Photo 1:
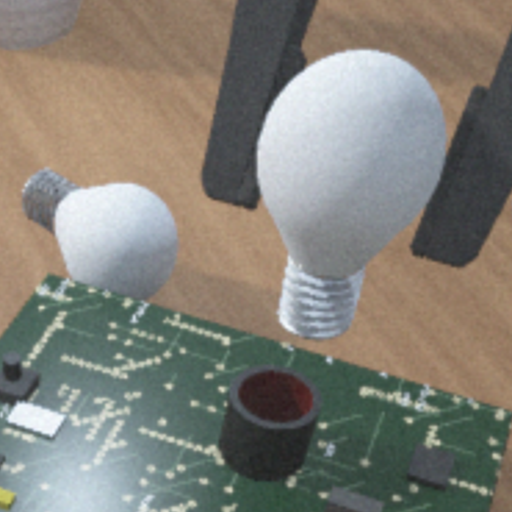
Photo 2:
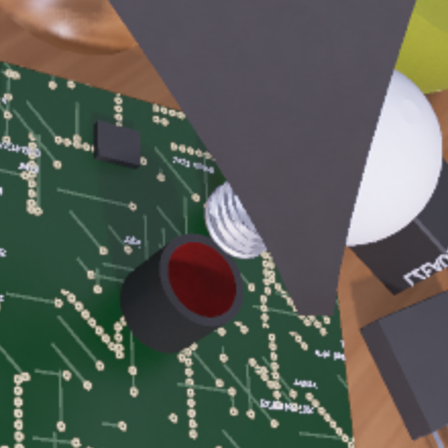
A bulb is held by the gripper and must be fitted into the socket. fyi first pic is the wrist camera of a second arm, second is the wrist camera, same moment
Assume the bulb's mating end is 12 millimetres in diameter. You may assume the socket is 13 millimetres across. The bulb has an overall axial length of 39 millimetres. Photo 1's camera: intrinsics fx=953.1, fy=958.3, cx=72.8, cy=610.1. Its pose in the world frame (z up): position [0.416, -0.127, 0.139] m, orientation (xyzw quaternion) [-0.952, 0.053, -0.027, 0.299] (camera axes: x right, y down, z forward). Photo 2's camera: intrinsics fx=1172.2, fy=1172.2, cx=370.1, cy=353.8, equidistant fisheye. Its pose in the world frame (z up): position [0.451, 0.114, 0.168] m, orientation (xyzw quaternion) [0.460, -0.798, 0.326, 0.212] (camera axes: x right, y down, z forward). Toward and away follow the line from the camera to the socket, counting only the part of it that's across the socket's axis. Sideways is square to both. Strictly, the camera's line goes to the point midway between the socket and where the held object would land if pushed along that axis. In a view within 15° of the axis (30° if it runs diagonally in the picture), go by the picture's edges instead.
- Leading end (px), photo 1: (315, 318)
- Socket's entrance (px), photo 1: (275, 396)
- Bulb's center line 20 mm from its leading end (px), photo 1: (339, 202)
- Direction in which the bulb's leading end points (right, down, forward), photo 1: [0.03, 0.60, 0.80]
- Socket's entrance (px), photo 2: (202, 279)
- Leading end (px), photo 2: (235, 222)
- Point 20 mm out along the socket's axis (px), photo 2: (275, 229)
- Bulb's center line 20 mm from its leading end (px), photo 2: (316, 171)
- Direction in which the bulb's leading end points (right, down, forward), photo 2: [-0.64, 0.28, 0.72]
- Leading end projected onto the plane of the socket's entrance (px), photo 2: (184, 260)
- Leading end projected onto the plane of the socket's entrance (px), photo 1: (295, 388)
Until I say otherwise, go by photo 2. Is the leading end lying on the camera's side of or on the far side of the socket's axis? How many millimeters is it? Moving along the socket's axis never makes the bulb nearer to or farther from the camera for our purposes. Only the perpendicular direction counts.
0.9 mm to the camera's side
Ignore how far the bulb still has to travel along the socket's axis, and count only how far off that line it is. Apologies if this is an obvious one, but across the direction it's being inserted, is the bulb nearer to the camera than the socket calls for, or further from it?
nearer
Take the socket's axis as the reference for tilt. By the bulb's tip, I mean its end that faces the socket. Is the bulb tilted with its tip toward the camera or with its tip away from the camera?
It's tilted 2° with its tip away from the camera.
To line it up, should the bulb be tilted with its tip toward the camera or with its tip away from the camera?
Tilt it 2° with its tip toward the camera.
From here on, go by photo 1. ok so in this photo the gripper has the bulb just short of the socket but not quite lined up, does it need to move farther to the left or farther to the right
farther to the left
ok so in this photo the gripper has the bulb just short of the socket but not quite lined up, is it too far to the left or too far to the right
too far to the right
